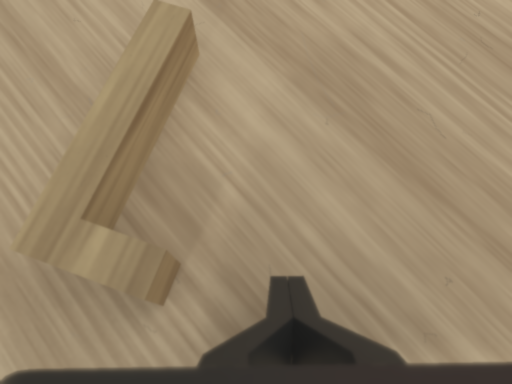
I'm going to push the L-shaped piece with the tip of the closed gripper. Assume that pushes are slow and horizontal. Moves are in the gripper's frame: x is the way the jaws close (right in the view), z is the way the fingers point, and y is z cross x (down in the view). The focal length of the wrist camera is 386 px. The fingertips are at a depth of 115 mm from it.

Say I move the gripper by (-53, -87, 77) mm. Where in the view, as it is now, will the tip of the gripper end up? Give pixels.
(142, 0)

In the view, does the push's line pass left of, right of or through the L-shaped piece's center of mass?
Right of it

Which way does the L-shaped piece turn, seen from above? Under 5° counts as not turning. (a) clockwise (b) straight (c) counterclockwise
c
